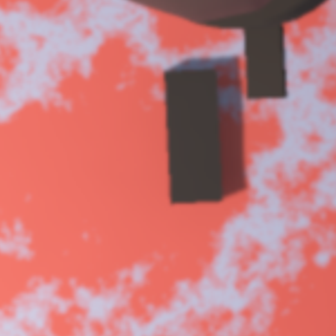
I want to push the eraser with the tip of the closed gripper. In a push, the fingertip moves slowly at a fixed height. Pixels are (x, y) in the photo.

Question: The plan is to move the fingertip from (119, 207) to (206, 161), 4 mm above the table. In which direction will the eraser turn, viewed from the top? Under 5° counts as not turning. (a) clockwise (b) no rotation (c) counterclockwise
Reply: c

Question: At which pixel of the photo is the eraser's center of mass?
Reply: (193, 135)

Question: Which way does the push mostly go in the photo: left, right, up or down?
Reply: right
